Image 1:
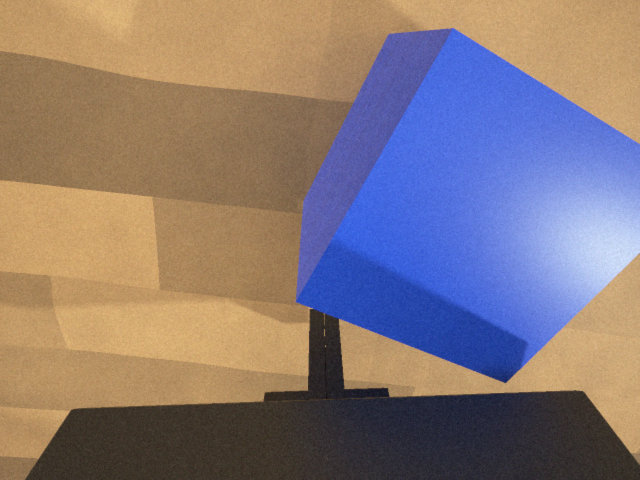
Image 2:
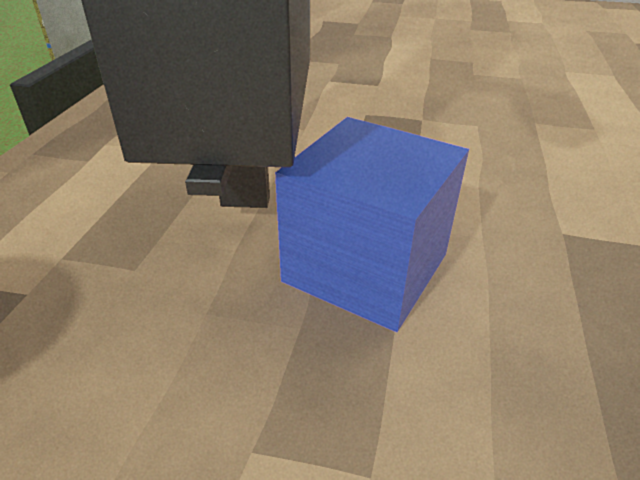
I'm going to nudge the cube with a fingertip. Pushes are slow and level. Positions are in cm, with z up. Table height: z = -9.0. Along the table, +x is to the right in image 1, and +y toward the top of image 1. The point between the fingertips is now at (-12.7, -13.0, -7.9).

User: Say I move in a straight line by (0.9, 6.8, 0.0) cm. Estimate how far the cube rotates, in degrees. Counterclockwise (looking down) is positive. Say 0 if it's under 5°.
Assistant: -41

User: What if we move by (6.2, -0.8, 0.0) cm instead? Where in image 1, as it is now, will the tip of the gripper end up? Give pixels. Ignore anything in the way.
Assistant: (492, 346)

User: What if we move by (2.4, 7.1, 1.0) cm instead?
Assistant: (424, 134)
